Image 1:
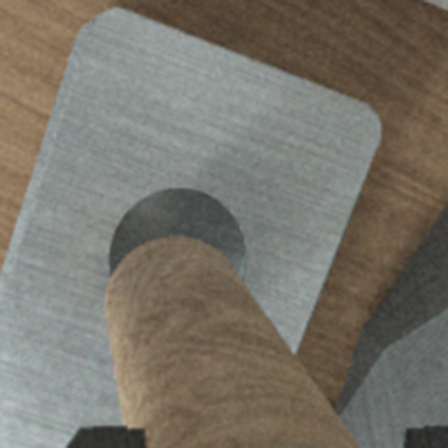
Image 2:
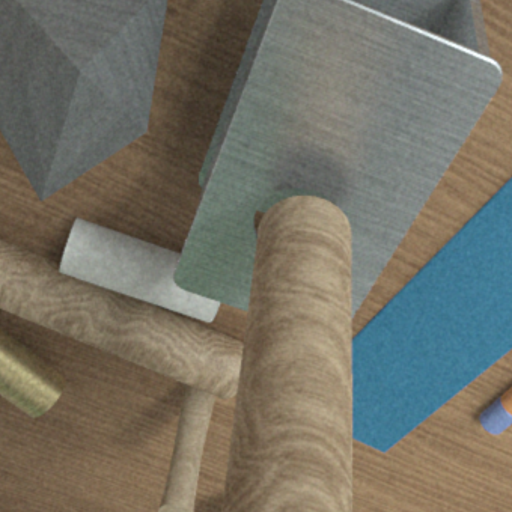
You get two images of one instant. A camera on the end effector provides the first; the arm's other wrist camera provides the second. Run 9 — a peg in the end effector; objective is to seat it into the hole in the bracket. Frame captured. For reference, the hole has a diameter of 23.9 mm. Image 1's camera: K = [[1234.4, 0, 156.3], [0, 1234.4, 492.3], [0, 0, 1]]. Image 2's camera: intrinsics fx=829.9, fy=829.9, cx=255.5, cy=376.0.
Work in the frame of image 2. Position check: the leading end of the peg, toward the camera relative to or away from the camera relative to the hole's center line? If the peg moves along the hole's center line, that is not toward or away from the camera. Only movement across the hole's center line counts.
Toward
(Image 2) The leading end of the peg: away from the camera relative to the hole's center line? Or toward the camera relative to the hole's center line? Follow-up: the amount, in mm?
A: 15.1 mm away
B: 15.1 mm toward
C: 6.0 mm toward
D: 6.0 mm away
C
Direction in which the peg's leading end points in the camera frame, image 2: [0.08, -0.71, 0.70]
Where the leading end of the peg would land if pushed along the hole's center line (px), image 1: (166, 294)
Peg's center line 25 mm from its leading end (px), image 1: (188, 341)
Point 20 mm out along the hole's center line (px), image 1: (193, 277)
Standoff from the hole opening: 9.7 mm
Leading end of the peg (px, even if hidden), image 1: (173, 304)
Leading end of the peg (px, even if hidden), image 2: (304, 231)
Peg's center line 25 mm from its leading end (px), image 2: (300, 296)
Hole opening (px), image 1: (178, 259)
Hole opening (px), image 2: (298, 226)
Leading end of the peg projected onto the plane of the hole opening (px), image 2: (307, 208)
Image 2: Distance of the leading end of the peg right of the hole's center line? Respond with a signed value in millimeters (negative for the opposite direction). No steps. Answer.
1.7
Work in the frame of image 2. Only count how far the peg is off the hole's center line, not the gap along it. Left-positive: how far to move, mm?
1.7 mm
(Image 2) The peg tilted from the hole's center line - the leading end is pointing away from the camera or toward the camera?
Away
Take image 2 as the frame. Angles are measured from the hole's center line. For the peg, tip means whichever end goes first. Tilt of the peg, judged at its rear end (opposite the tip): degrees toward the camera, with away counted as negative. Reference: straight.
2°
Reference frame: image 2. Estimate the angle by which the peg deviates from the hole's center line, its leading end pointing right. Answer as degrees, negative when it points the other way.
-1
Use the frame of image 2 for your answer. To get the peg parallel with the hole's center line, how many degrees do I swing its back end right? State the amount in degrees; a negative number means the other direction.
-1
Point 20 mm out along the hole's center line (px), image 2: (293, 276)
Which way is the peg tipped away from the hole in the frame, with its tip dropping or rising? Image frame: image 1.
rising
